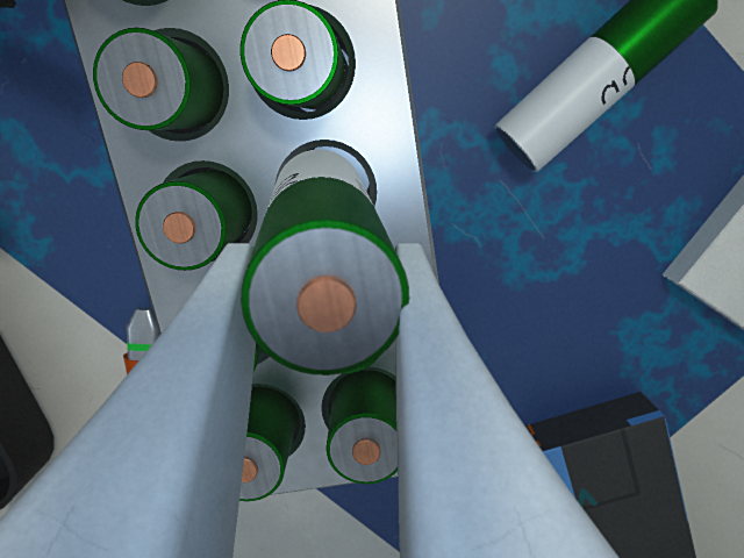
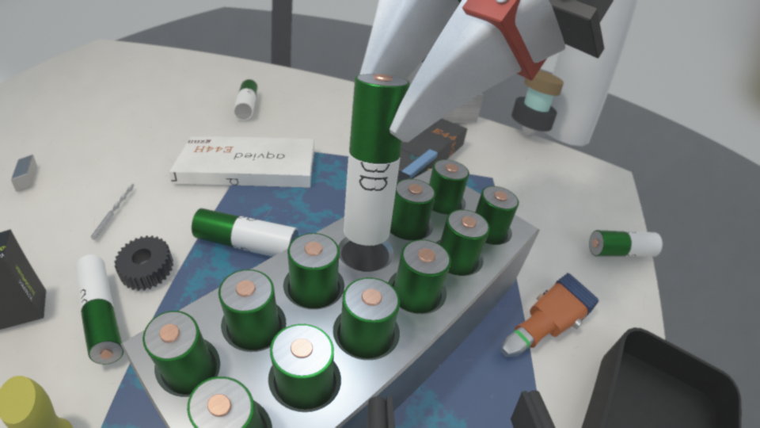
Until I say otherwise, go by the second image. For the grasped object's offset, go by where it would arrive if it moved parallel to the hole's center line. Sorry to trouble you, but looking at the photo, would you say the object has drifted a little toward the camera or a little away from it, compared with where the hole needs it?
toward
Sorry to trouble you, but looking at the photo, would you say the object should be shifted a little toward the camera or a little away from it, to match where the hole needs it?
away
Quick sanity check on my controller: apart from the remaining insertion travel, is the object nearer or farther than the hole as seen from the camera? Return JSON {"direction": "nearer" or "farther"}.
{"direction": "nearer"}
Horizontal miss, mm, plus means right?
-0.7 mm
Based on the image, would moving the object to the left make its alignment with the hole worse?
Yes
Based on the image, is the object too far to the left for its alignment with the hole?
Yes
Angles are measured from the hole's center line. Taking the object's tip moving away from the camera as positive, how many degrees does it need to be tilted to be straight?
7°
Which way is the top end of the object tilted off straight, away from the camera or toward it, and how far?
Away from the camera, 7 degrees
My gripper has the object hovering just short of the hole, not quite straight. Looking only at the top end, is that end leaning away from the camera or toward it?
Away from the camera.
